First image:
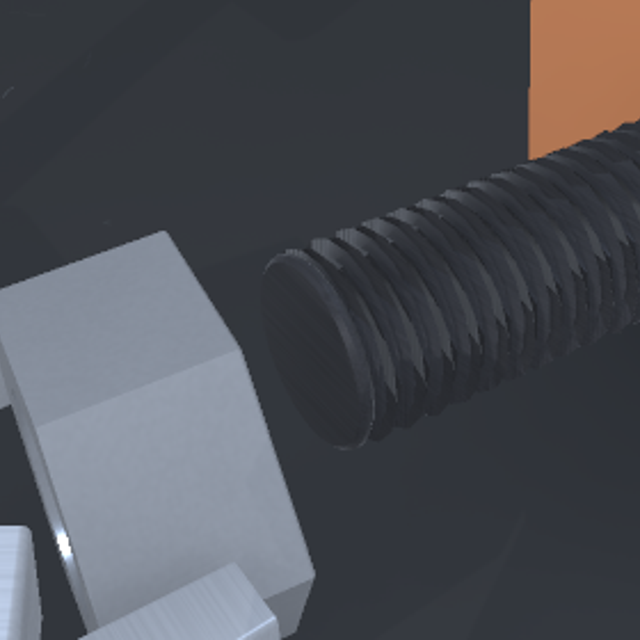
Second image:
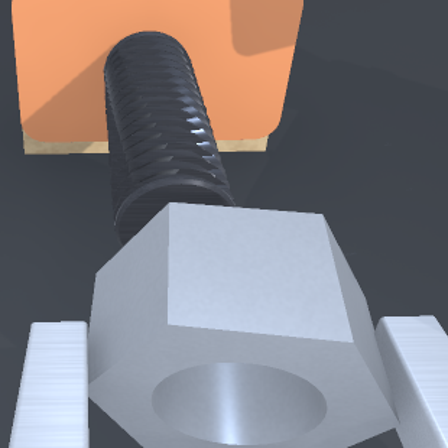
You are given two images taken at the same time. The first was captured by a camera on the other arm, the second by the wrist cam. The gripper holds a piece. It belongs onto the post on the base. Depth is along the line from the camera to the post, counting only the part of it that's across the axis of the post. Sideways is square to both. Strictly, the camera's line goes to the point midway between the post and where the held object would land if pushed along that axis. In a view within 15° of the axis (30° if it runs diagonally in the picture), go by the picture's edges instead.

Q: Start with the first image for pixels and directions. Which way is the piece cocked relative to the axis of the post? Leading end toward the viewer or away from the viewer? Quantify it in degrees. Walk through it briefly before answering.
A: If it were straight, the piece would be seen about 71° from end-on
It's seen about 81° from end-on
Its tail end leans 81 - 71 = 10° away from the viewer, so its leading end points toward the viewer
Final answer: 10° toward
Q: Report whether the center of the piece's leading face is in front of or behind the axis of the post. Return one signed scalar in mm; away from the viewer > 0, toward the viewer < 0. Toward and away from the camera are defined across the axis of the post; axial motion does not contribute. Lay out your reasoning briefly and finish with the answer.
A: The first image: leading end at [231, 428], post at [307, 353]
The second image: leading end at [227, 283], post at [176, 228]
Let g be the gap along the axis, d the offset away from the first image's camera, and s the offset downward in the first image
s ≈ 4.3 mm
In the first image it looks 10.4 mm out along the axis: 0.92 g + 0.38 d - 0.01 s = 10.4
In the second image it looks 6.7 mm across the axis (right is positive): -0.86 d + 0.51 s = 6.7
Solving: g = 13.5 mm, d = -5.2 mm
Final answer: -5.2
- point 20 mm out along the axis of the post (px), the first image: [149, 418]
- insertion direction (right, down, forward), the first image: [0.88, -0.25, 0.40]
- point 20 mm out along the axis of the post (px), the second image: [193, 318]
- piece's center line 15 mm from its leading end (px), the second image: [234, 370]
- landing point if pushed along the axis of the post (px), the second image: [213, 226]
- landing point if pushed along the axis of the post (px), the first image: [338, 383]
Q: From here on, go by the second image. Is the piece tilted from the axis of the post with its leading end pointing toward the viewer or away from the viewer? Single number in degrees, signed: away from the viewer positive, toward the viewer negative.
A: -4
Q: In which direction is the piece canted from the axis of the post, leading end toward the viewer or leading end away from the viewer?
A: toward
